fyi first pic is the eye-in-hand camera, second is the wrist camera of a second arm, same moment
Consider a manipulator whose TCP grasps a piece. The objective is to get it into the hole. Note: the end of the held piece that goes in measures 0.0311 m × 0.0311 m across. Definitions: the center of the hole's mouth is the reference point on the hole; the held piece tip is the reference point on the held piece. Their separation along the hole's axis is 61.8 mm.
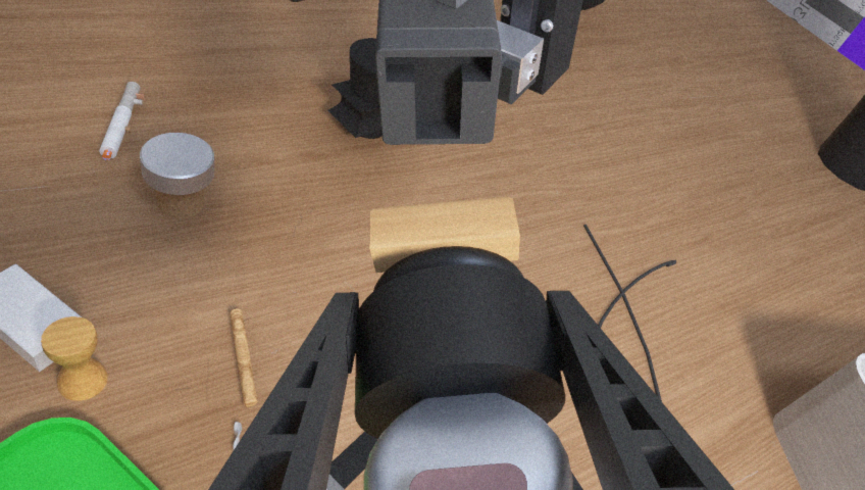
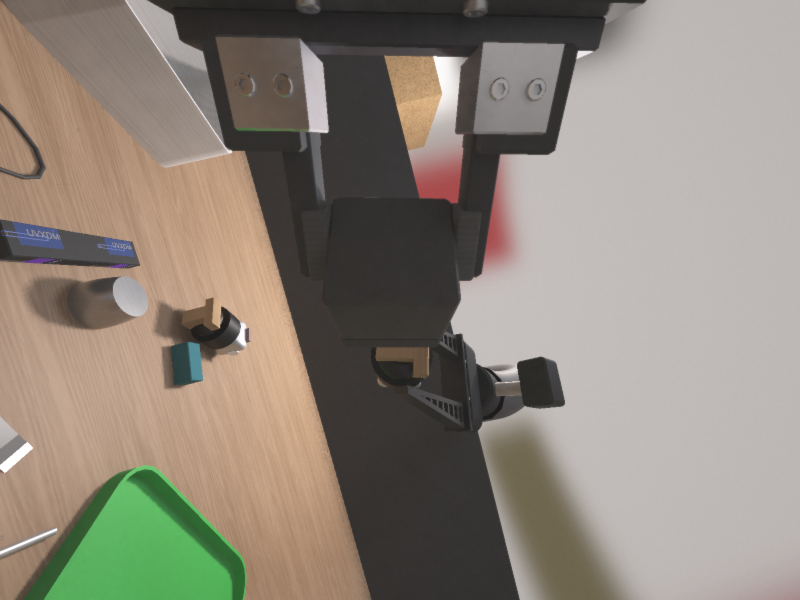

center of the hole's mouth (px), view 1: (438, 100)
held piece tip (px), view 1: (444, 243)
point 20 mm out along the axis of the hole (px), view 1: (440, 144)
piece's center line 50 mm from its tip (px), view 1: (464, 452)
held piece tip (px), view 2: (402, 346)
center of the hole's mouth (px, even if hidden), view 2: (391, 303)
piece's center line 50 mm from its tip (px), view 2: (400, 362)
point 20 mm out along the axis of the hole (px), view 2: (391, 321)
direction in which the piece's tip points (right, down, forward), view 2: [0.02, -0.37, -0.93]
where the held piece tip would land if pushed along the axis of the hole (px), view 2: (408, 303)
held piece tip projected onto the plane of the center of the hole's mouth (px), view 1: (438, 83)

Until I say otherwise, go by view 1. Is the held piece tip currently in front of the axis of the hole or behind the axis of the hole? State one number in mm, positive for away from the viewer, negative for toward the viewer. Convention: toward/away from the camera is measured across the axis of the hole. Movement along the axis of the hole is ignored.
-6.5

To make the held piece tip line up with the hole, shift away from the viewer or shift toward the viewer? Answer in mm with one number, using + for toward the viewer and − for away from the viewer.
-6.5

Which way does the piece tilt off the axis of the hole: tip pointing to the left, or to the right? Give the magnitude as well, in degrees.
left, 2 degrees

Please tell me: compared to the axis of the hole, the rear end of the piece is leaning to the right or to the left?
right

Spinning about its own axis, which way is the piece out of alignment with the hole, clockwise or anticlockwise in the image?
It's out anticlockwise.
